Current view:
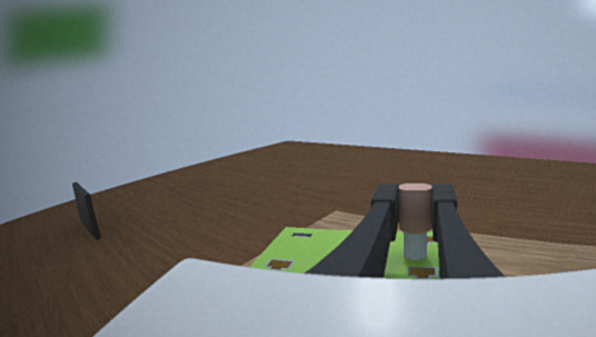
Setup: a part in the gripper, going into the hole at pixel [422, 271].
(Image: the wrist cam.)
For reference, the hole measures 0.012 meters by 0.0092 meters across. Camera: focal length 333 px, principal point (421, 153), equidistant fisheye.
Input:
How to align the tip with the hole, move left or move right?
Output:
right
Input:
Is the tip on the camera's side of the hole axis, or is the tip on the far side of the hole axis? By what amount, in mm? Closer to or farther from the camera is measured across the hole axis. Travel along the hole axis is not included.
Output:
far side, 14 mm
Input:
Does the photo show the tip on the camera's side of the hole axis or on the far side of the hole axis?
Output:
far side
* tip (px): (415, 255)
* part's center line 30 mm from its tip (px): (415, 199)
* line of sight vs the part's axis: 64 degrees
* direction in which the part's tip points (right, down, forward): [0.00, 0.99, 0.16]
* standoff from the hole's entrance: 1 mm
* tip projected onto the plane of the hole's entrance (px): (415, 257)
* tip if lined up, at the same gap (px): (422, 269)
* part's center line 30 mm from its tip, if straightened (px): (415, 200)
